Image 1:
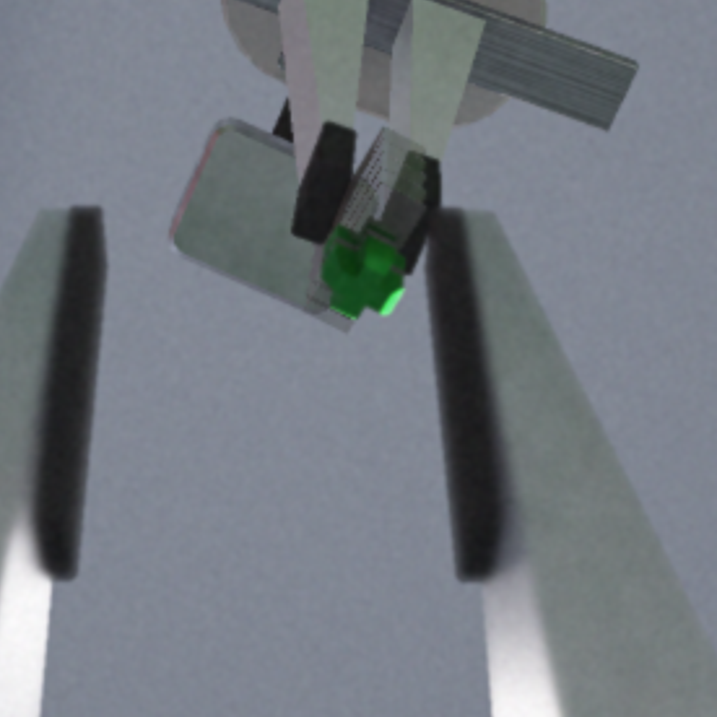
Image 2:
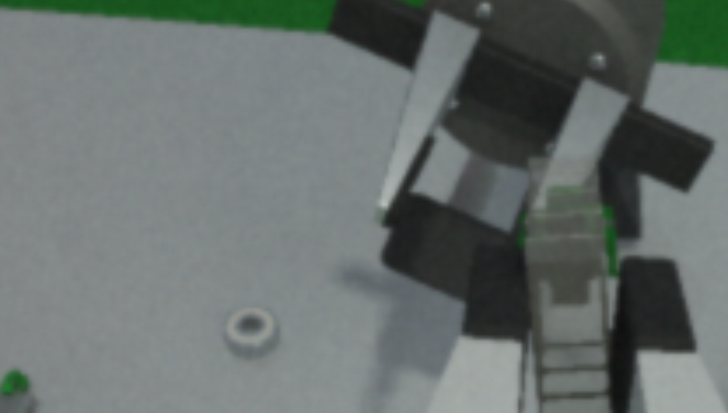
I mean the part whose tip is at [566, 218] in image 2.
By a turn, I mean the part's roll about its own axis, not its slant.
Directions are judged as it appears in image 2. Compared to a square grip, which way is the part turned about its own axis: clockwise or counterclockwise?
Counterclockwise
